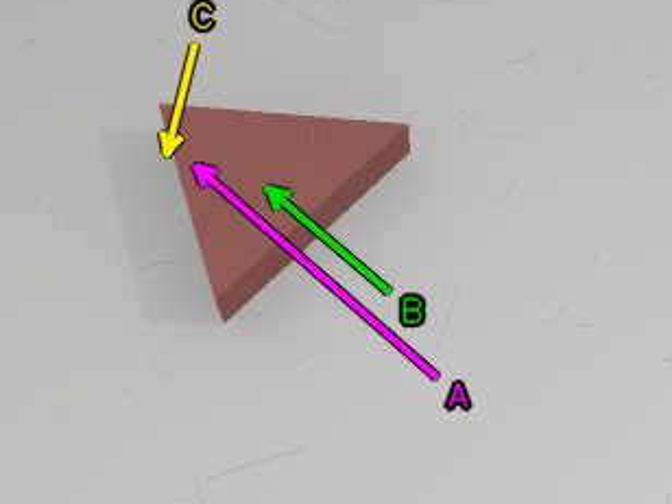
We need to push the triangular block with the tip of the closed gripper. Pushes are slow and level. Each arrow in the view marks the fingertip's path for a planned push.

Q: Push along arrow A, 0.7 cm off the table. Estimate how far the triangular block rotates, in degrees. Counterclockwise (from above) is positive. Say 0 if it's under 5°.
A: -34
